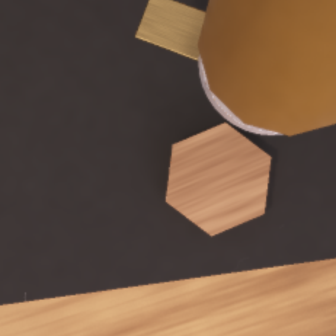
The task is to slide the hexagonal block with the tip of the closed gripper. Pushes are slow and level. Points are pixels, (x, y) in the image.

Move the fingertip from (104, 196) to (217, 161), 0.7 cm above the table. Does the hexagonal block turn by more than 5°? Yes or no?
Yes
